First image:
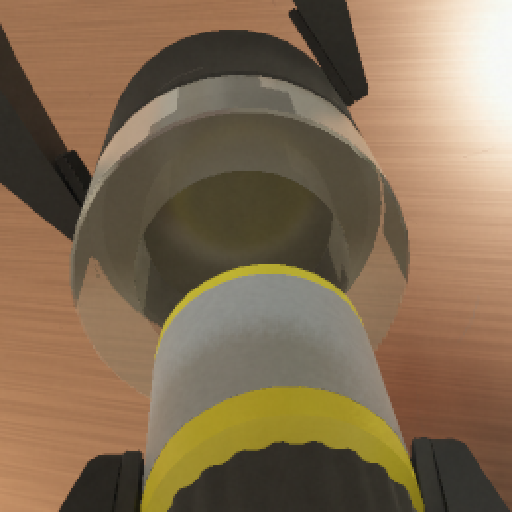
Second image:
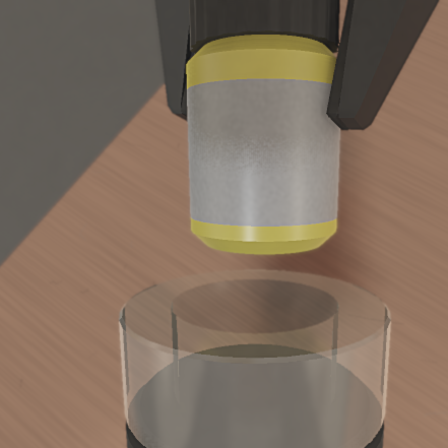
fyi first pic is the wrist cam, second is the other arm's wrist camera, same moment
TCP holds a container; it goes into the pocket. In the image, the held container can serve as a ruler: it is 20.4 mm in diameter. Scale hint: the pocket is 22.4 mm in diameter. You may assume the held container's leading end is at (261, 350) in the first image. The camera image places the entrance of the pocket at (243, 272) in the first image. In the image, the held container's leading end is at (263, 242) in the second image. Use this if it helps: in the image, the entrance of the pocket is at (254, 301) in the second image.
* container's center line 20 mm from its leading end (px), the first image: (279, 503)
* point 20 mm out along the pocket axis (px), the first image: (254, 390)
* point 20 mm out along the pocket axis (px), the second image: (254, 151)
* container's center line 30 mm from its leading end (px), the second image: (264, 15)
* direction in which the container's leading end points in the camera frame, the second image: [0.00, 0.98, 0.19]
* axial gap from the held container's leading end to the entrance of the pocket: 7 mm
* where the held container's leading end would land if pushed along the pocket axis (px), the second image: (263, 291)
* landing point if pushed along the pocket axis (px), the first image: (256, 310)
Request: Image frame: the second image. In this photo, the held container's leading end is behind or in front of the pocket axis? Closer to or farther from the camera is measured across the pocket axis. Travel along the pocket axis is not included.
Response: behind
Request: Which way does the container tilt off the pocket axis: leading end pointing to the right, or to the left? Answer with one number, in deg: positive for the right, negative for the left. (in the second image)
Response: 0
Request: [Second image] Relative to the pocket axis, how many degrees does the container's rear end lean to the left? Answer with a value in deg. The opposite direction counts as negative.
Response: 0
